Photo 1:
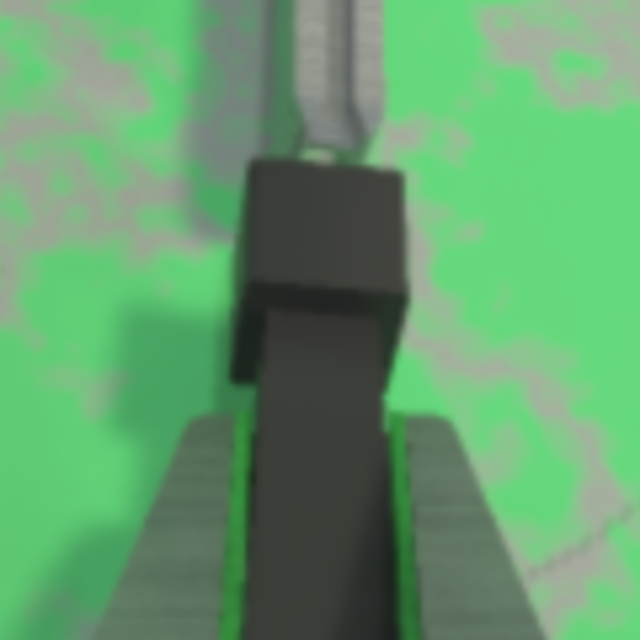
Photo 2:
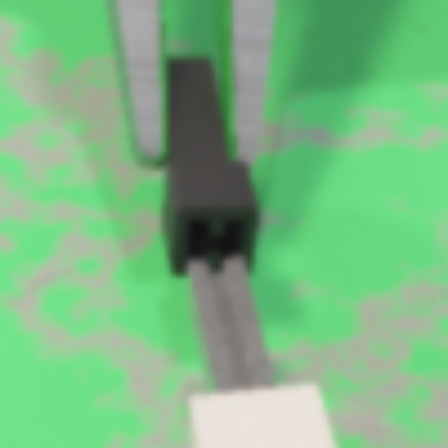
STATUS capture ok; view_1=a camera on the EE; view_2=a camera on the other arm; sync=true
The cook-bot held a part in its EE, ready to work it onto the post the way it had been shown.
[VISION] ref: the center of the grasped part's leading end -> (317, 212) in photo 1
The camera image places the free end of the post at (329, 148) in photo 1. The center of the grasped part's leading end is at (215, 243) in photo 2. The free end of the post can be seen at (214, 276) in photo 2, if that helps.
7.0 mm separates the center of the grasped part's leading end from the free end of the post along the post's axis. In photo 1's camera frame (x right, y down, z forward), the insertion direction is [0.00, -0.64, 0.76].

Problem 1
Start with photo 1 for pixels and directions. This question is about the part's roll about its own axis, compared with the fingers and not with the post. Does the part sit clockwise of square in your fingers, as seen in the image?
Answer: Yes
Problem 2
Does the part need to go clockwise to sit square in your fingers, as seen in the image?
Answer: No
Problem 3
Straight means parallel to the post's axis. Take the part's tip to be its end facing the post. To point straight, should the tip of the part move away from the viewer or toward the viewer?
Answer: toward
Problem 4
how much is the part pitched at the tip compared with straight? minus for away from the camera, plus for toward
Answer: -2.1°
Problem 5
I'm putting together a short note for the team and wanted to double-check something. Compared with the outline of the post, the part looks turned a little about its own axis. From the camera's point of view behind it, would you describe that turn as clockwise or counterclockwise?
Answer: Counterclockwise
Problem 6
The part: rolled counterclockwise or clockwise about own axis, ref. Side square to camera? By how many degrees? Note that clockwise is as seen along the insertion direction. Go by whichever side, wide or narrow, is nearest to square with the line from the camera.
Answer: 7.6° clockwise
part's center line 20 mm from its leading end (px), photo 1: (317, 440)
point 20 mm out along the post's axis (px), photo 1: (330, 366)
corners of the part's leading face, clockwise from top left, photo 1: (248, 152), (406, 166), (382, 270), (231, 257)
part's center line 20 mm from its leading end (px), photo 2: (196, 163)
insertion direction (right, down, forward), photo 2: [0.03, 0.55, -0.84]
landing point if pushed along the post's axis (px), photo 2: (222, 272)
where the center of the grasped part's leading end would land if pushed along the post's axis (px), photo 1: (317, 140)
